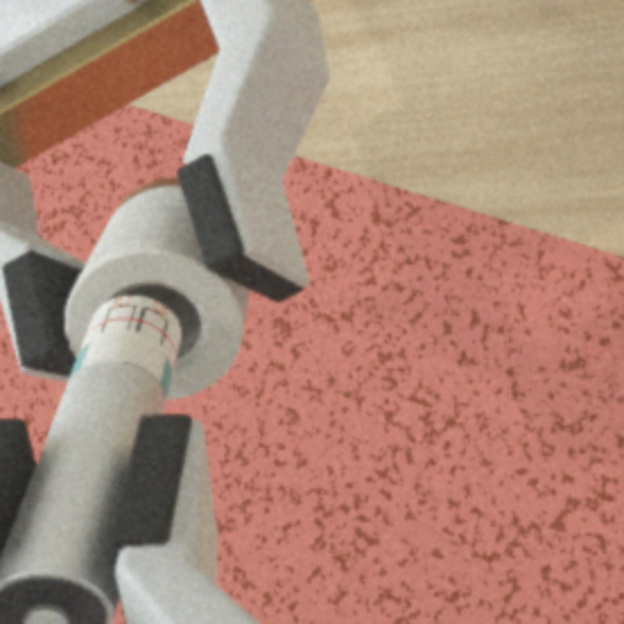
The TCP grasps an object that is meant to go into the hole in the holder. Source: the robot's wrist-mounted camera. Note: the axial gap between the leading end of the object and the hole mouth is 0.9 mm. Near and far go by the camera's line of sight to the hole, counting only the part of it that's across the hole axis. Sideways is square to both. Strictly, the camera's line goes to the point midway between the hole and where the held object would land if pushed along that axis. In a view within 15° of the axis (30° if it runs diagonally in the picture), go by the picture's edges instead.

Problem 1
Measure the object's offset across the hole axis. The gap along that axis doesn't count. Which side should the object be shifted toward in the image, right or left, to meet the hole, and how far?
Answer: Right, 2.6 mm
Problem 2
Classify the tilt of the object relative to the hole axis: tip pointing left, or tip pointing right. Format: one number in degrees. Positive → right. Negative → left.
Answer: -2.0
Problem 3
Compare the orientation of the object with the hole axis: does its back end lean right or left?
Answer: right
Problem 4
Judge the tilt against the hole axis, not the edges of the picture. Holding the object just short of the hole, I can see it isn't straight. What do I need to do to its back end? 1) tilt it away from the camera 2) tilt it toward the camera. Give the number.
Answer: 2
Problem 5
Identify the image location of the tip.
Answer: (136,330)
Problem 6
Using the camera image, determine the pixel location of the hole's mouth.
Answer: (154,329)
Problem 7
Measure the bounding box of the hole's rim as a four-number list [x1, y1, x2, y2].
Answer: [108, 289, 199, 367]
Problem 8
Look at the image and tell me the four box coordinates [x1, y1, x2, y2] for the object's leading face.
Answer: [91, 294, 181, 363]
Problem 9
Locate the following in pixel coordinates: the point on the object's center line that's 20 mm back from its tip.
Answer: (109,420)
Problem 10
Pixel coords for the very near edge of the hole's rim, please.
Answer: (167,292)
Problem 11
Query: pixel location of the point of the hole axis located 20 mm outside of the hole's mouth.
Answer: (128,405)
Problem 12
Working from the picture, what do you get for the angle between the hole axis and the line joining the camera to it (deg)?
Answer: 33.8
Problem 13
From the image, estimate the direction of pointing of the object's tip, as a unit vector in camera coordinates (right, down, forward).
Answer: [-0.04, -0.47, 0.88]
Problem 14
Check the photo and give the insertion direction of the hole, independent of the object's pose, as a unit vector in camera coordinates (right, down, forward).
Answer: [-0.05, -0.37, 0.93]
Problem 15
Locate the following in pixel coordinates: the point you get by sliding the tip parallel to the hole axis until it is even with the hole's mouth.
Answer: (137,327)
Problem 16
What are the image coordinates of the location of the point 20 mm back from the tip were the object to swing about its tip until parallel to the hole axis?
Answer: (108,407)
